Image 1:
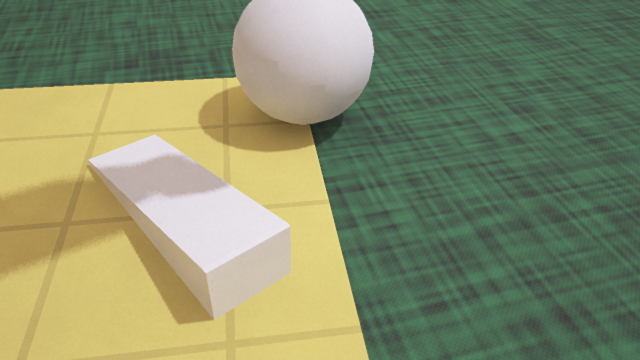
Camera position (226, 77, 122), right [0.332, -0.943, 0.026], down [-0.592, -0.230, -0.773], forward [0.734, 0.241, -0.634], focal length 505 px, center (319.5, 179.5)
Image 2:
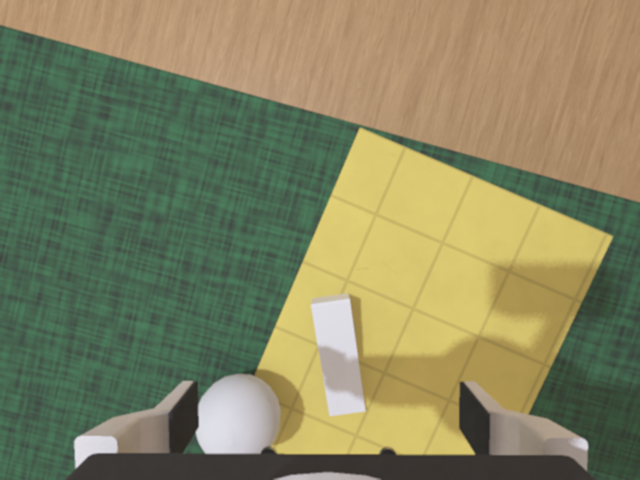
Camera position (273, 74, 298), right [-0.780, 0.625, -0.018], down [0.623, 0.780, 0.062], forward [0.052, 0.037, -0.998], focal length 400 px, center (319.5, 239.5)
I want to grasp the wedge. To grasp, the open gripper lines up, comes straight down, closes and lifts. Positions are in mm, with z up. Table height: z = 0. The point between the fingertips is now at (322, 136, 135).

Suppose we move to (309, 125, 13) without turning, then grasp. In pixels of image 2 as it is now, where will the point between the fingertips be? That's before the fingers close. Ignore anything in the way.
(332, 301)

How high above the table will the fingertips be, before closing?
13 mm

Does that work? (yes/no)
yes

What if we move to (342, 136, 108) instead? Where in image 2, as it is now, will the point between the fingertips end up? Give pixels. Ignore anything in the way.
(296, 402)

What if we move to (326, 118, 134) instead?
(293, 375)
